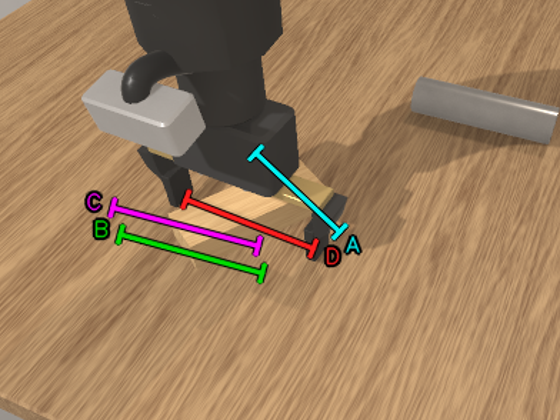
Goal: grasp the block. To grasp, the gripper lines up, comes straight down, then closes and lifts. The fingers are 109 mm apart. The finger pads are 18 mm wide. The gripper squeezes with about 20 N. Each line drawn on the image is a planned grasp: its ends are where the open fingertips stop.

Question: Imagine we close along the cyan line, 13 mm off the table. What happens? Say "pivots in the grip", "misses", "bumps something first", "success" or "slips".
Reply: success
